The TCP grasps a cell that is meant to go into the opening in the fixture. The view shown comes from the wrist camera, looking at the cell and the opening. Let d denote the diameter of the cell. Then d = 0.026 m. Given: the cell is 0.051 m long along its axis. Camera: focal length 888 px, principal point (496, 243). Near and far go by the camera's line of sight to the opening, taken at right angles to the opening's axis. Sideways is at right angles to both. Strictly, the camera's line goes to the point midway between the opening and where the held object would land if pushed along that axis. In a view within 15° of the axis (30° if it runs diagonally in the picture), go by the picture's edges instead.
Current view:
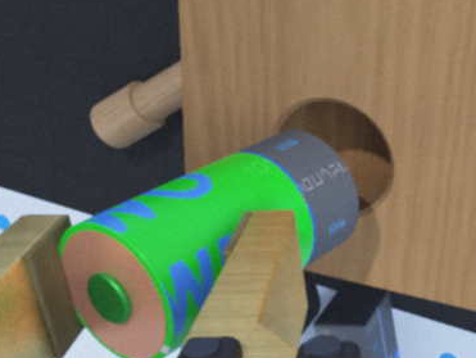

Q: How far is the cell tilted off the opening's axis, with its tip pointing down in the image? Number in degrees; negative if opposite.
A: 12

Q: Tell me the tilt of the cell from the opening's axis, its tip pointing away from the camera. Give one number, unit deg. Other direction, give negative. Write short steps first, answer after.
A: Tip at (308, 190)
50 mm back along its center line: (112, 296)
If it were straight, that would be at (182, 315)
The difference has a component of 41.8 px away from the camera
At about 4.55 px/mm, that's 41.8 / 4.55 = 9.2 mm
Its back end leans asin(9.2 / 50) = 11° that way, so its tip points towards the camera
Final answer: -11

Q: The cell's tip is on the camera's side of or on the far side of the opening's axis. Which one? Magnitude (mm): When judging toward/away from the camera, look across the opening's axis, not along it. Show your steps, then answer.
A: Tip at (308, 190), opening at (331, 160)
Gap along the axis ≈ 13.0 mm
Pushed straight in, it lands at (332, 166)
Its miss has a component of 3.6 px away from the camera
Scale that way ≈ 3.88 px/mm
Offset = 3.6 / 3.88 = 0.9 mm
Final answer: 0.9 mm to the far side

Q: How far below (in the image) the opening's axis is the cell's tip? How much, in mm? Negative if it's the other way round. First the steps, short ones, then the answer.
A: Tip at (308, 190), opening at (331, 160)
Gap along the axis ≈ 13.0 mm
Pushed straight in, it lands at (332, 166)
Its miss has a component of 4.7 px down in the image
Scale that way ≈ 4.64 px/mm
Offset = 4.7 / 4.64 = 1.0 mm
Final answer: 1.0

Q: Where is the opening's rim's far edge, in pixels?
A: (295, 195)

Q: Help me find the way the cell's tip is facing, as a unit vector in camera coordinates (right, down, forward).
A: [0.47, -0.40, 0.79]
